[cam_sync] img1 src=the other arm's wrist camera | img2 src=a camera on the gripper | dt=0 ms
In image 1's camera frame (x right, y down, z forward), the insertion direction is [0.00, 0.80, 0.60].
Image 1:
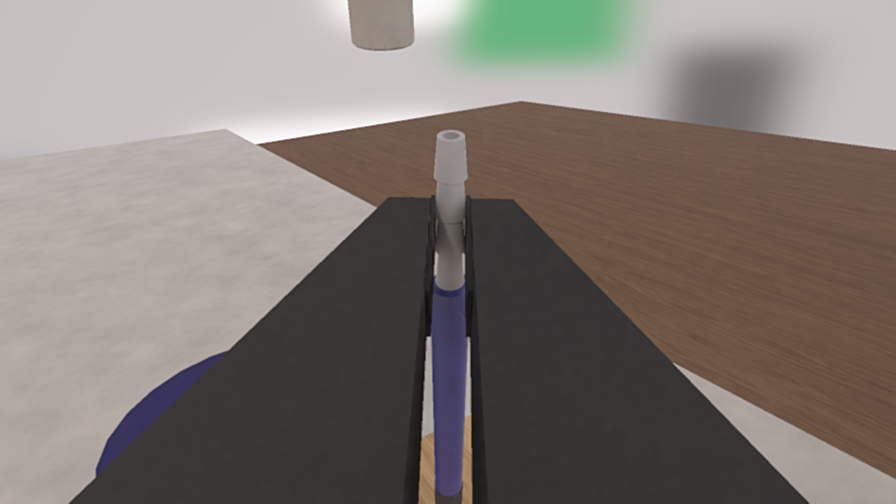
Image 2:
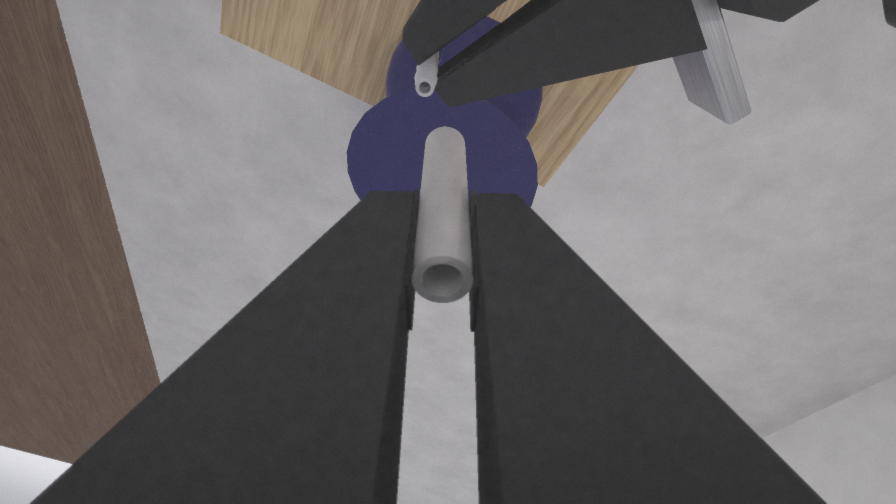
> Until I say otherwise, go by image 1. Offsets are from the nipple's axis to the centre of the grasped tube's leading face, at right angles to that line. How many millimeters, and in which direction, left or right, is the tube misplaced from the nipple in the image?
9 mm, left
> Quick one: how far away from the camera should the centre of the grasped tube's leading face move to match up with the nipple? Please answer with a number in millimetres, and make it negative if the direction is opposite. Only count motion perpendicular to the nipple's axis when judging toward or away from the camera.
-1
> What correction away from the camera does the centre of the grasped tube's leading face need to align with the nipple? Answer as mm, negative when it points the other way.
-1
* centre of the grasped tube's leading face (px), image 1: (383, 43)
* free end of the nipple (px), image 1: (450, 135)
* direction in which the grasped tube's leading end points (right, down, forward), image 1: [0.00, 0.80, 0.60]
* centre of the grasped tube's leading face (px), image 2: (445, 145)
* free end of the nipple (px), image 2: (424, 87)
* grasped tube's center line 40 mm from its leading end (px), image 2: (442, 265)
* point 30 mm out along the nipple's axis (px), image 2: (417, 145)
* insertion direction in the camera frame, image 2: [0.00, -0.60, 0.80]
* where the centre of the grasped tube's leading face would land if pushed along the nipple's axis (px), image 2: (445, 122)
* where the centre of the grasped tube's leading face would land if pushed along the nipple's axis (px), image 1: (390, 133)
